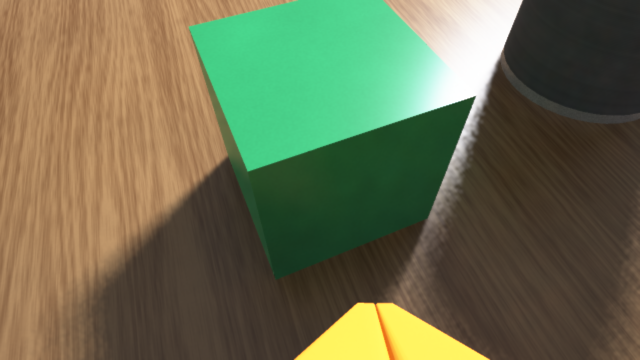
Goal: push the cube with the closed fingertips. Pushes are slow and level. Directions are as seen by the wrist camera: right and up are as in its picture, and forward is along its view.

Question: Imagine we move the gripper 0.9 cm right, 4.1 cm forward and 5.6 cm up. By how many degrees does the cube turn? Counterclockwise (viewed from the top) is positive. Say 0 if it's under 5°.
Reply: 30

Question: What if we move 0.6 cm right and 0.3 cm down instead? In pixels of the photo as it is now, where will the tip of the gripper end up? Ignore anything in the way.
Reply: (400, 349)

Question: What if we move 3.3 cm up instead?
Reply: (373, 180)
